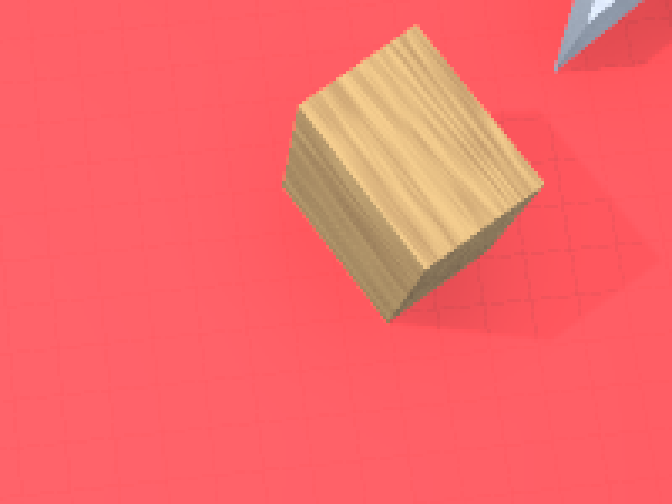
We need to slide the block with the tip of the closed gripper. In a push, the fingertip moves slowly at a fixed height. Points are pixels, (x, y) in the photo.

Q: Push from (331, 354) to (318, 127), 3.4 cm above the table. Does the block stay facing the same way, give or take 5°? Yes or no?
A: No
